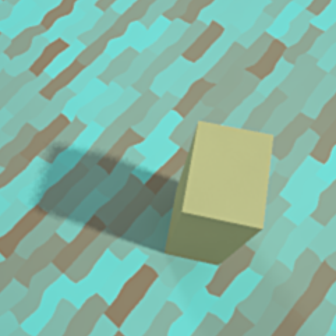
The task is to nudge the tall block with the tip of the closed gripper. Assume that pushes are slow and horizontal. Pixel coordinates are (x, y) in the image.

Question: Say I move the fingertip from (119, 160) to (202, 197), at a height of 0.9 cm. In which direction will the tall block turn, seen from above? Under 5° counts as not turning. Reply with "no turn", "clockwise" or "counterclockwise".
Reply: clockwise
